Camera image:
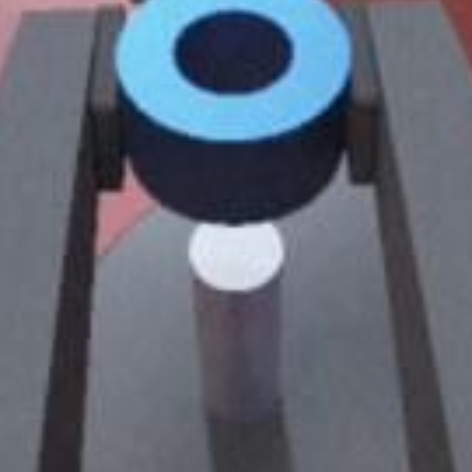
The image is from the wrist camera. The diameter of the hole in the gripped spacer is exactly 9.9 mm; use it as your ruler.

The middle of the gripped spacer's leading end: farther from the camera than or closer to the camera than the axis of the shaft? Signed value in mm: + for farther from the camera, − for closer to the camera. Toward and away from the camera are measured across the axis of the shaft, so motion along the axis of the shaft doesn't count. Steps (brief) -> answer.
Lower end at (235, 142), shaft at (236, 250)
Gap along the axis ≈ 25.2 mm
Pushed straight on, it lands at (238, 280)
Its miss has a component of 30.3 px closer to the camera
Scale that way ≈ 8.54 px/mm
Offset = 30.3 / 8.54 = 3.5 mm
Answer: -3.5
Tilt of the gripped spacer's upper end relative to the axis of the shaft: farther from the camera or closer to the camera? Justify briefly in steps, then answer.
If it were straight, the gripped spacer would be seen about 34° from end-on
It's seen about 40° from end-on
Its upper end leans 40 - 34 = 6° farther from the camera, so its lower end points closer to the camera
Answer: Farther
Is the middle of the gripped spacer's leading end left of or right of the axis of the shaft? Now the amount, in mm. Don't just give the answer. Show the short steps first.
Lower end at (235, 142), shaft at (236, 250)
Gap along the axis ≈ 25.2 mm
Pushed straight on, it lands at (238, 280)
Its miss has a component of 1.8 px right
Scale that way ≈ 9.98 px/mm
Offset = 1.8 / 9.98 = 0.2 mm
Answer: 0.2 mm right
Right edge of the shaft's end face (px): (282, 248)
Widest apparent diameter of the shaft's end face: 93 px
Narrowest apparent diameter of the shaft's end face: 79 px
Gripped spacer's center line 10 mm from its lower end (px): (233, 63)
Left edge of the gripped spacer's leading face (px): (126, 144)
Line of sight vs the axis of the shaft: 30°
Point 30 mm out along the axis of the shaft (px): (231, 76)
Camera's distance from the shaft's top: 14.7 cm
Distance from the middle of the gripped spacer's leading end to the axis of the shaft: 3.6 mm
